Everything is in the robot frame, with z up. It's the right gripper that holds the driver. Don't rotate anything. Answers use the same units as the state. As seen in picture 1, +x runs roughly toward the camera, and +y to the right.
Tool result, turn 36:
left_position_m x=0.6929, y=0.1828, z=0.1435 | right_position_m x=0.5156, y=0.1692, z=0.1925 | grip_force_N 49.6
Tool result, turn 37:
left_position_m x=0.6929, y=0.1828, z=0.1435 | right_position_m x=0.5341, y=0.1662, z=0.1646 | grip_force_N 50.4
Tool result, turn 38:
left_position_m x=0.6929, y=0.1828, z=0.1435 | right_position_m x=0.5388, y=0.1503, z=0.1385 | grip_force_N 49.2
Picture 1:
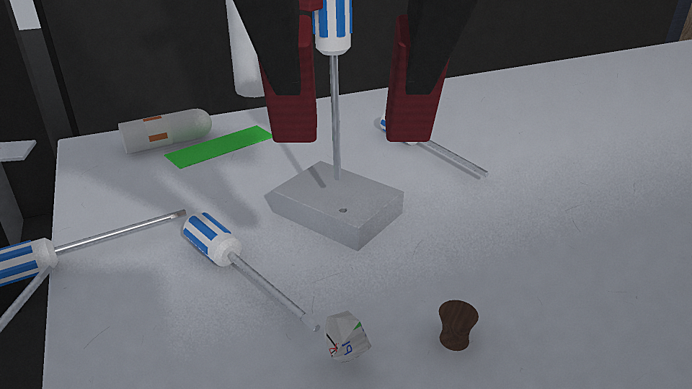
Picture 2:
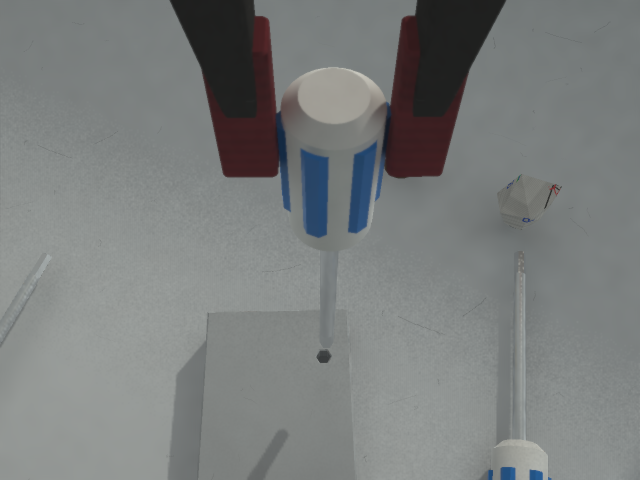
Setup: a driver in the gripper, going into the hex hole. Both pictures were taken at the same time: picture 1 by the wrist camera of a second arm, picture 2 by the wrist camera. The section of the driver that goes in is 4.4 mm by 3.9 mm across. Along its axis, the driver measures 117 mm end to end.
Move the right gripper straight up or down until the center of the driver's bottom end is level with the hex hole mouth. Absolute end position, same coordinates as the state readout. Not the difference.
x=0.5388, y=0.1503, z=0.1173
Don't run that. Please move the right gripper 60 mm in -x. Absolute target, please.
x=0.4788, y=0.1503, z=0.1385
